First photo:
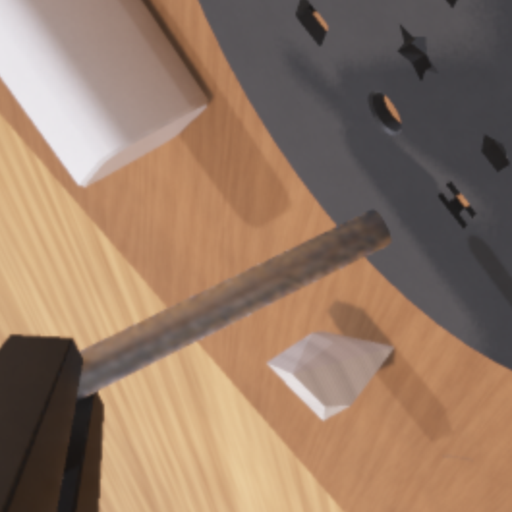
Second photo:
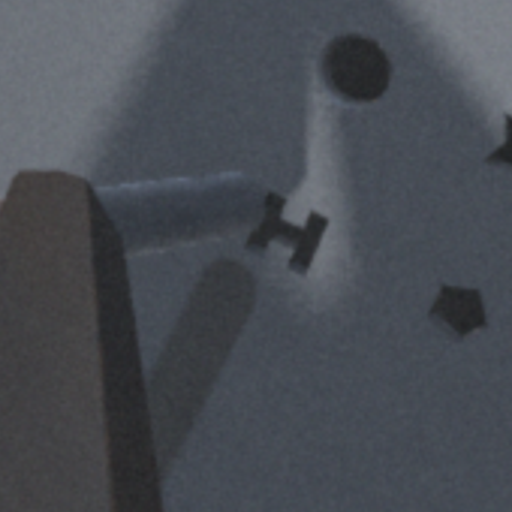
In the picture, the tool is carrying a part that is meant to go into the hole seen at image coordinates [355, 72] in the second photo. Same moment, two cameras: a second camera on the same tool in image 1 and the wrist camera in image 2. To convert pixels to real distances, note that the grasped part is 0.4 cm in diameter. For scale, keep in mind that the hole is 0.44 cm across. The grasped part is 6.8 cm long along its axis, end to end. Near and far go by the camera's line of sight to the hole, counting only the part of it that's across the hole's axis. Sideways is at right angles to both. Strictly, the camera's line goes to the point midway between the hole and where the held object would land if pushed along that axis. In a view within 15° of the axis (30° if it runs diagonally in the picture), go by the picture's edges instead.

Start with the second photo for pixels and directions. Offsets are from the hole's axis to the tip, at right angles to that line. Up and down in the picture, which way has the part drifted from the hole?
Down
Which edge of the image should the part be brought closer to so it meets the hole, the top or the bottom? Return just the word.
top
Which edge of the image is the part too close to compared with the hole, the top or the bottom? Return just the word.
bottom
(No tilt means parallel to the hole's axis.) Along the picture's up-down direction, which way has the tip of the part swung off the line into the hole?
Downward
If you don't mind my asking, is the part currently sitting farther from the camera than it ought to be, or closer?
farther
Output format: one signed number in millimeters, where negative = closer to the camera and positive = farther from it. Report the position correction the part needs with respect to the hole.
-8.6
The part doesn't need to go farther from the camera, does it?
No, it doesn't.
